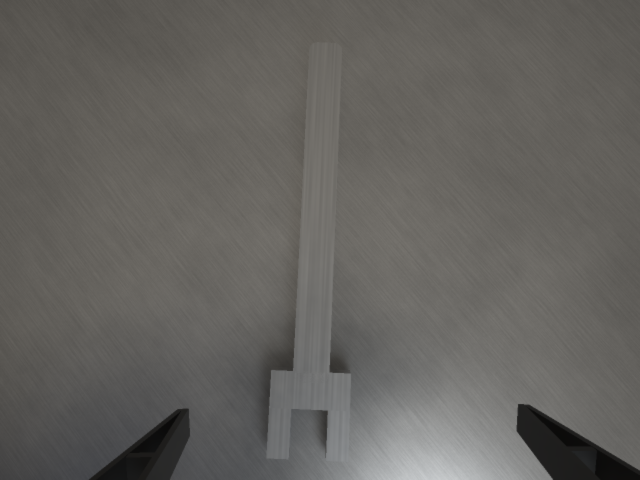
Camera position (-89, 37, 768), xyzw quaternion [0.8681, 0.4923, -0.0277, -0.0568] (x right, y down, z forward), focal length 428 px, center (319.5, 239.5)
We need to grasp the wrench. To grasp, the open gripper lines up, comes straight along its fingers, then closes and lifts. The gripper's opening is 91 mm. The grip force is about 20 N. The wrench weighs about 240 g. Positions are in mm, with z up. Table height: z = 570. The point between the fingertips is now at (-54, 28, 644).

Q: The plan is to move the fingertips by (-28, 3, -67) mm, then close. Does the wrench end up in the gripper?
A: Yes
